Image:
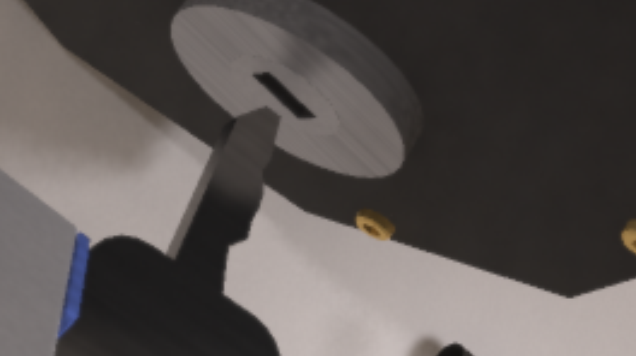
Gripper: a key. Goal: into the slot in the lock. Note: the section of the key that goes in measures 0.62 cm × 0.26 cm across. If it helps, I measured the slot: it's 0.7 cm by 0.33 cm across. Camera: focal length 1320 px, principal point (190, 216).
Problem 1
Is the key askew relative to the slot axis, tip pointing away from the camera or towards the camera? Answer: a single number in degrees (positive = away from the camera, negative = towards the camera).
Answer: 16
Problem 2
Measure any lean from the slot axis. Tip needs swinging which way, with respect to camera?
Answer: Toward the camera.
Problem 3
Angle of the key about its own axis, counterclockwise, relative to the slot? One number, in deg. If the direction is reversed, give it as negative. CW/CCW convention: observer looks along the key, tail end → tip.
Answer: 8
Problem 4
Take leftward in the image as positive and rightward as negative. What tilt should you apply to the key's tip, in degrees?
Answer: -8°
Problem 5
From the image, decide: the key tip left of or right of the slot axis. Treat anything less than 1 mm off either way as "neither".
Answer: neither
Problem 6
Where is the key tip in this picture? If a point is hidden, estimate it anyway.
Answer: (266, 116)
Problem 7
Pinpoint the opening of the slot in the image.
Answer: (284, 95)
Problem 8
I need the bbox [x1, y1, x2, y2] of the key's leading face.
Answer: [251, 105, 281, 126]
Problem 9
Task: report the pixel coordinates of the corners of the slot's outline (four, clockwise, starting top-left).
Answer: (251, 73), (269, 71), (317, 117), (298, 118)
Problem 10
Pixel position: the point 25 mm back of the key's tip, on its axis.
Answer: (174, 328)
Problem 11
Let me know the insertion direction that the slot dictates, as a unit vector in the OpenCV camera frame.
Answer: [0.53, -0.80, 0.27]
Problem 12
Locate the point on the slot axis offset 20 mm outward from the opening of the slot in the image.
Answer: (173, 263)
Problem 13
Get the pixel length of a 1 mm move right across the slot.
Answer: 10.3
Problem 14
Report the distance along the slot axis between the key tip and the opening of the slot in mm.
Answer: 2 mm
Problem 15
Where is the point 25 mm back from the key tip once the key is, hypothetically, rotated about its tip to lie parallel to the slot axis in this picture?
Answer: (125, 329)
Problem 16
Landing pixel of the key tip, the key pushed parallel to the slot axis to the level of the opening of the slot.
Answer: (279, 96)
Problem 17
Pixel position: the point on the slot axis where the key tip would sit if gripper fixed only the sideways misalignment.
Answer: (271, 115)
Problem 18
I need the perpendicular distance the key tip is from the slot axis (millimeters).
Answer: 1 mm
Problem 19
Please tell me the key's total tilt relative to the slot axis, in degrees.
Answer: 18°
